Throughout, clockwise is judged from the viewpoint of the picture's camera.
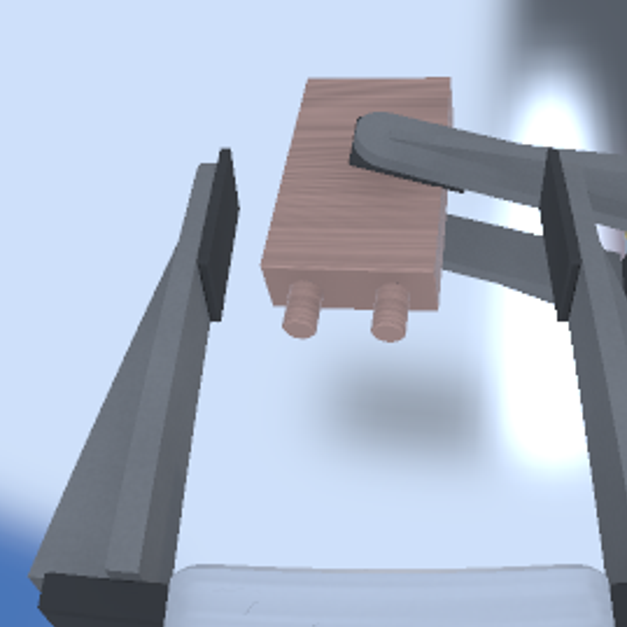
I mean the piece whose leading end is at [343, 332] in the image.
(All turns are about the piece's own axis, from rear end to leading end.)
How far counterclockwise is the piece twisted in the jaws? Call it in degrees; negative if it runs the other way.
+19

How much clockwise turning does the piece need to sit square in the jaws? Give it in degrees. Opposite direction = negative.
+19
